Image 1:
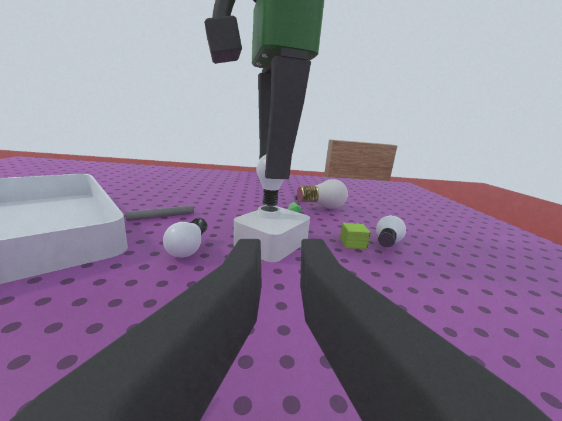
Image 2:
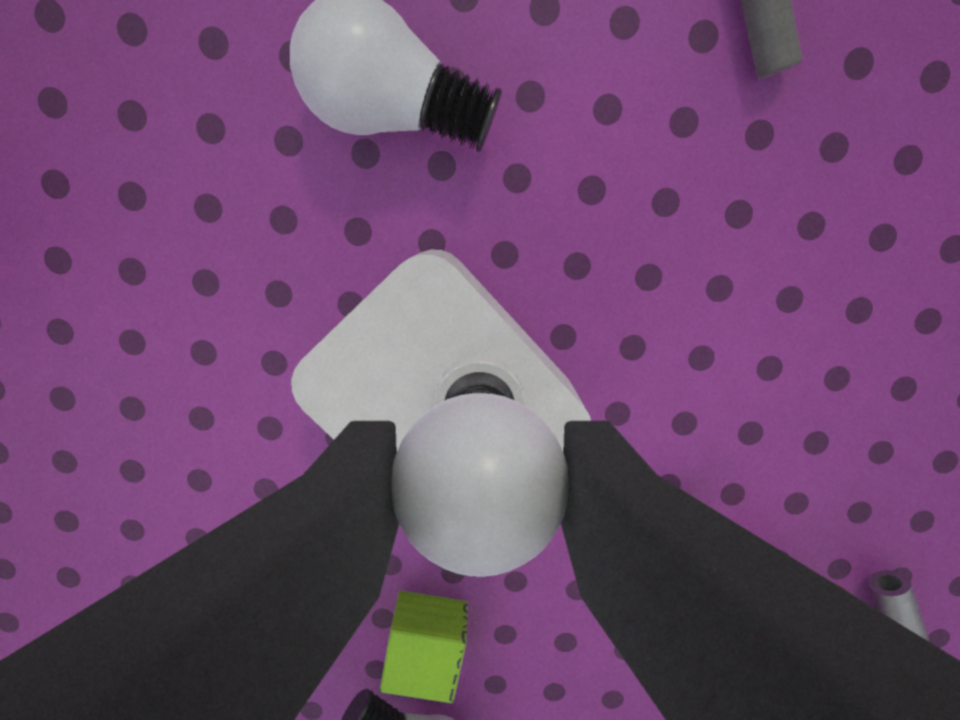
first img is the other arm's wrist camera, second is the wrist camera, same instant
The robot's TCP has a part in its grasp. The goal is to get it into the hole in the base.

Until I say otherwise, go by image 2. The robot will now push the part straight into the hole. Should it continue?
Yes. It's lined up and straight, so push it straight in.
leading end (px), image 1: (269, 203)
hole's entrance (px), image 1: (269, 208)
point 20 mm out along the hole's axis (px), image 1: (270, 190)
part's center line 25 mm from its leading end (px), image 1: (271, 180)
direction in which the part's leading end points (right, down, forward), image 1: [-0.08, 0.94, 0.32]
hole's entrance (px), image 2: (479, 406)
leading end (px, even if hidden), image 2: (479, 413)
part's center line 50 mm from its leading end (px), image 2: (479, 519)
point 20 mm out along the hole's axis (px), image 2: (479, 435)
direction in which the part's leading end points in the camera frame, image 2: [0.00, -0.24, 0.97]
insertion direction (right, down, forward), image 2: [0.00, -0.24, 0.97]
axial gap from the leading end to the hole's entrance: 6 mm
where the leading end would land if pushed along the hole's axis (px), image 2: (479, 406)
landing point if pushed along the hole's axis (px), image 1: (269, 208)
